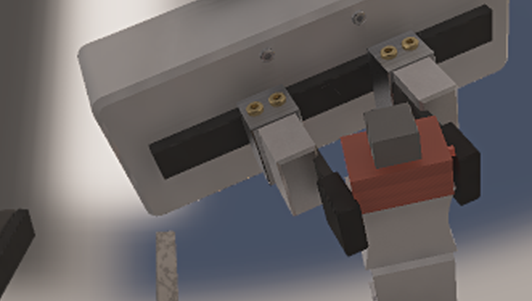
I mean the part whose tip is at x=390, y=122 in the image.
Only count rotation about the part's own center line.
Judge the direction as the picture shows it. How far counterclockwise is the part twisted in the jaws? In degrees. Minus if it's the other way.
-15.3
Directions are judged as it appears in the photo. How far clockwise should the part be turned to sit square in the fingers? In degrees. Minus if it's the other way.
-15.3
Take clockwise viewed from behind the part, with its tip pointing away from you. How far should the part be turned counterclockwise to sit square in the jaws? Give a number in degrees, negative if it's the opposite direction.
-15.3
